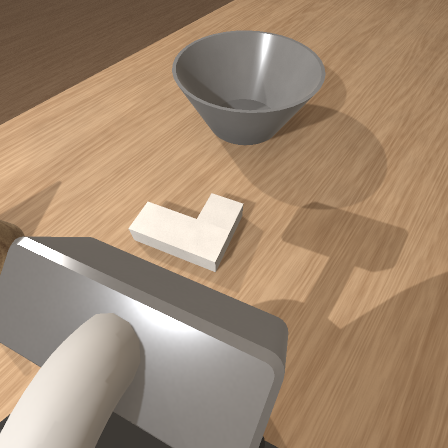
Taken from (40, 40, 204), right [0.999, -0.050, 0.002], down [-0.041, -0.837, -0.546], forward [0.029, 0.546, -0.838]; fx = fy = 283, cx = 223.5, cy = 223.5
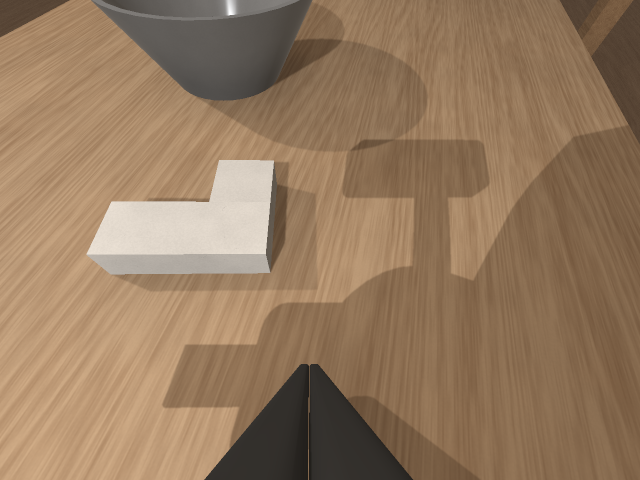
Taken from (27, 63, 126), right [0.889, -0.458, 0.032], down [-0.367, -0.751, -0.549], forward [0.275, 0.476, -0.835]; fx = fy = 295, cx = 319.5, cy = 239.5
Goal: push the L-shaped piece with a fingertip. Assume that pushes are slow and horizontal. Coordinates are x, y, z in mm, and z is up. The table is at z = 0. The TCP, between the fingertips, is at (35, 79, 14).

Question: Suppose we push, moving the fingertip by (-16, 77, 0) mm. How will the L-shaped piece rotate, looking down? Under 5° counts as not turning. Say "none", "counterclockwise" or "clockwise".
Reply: none

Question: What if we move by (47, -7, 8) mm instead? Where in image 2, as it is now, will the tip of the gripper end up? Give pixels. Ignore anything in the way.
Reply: (434, 324)

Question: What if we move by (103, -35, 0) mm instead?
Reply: (585, 328)

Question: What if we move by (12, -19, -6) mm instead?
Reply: (363, 410)
